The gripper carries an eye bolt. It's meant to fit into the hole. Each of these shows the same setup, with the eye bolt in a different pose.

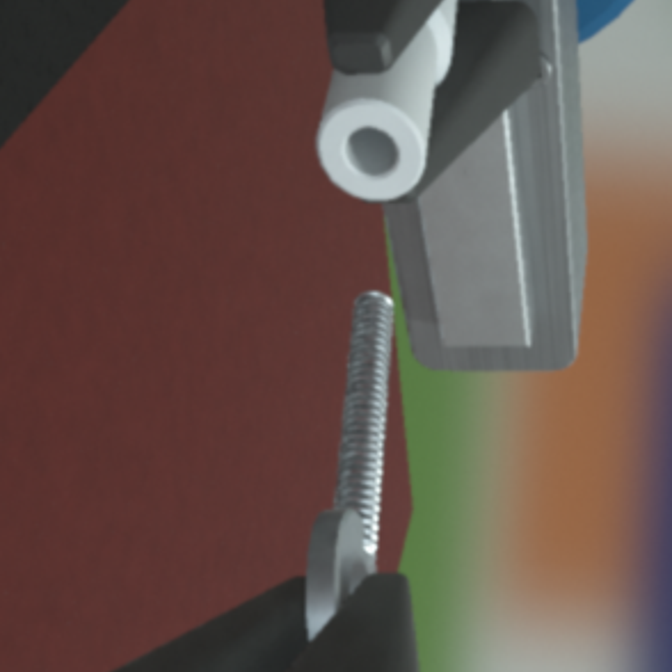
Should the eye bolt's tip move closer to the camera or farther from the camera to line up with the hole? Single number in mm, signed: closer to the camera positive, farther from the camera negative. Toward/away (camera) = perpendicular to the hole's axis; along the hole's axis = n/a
+9.5

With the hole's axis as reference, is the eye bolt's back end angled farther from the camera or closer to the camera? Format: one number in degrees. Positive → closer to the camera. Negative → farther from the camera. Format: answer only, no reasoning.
-5

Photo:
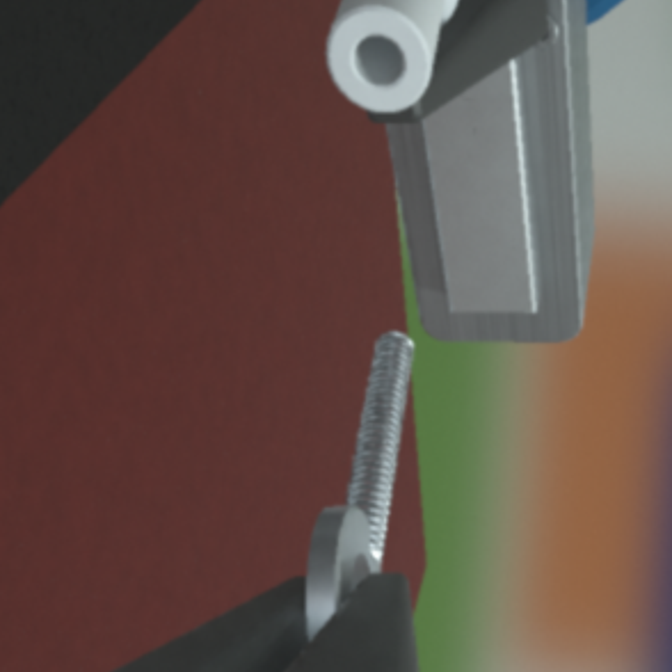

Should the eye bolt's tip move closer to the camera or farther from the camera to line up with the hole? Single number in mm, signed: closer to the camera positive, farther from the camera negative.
+19.1

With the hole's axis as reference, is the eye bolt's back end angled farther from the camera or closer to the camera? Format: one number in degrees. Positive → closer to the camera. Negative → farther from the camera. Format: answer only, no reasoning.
0

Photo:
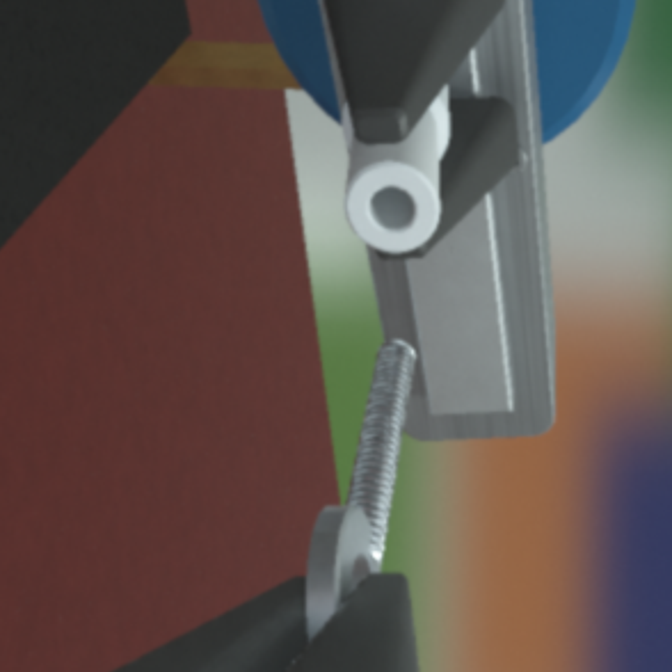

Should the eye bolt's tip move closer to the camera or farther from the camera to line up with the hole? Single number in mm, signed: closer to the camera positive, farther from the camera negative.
+6.2

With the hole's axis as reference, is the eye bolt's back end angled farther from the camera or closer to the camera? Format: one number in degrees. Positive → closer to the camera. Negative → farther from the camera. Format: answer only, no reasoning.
-3

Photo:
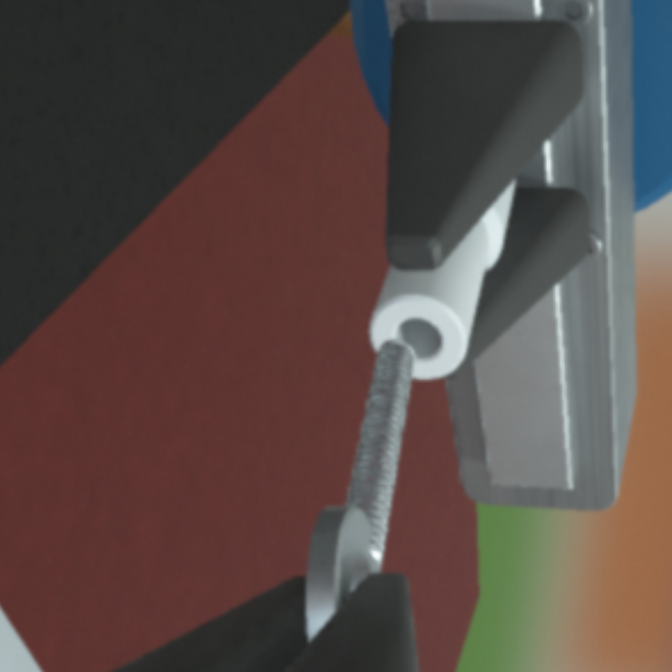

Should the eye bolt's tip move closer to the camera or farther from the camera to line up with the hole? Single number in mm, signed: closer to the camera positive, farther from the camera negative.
-2.1
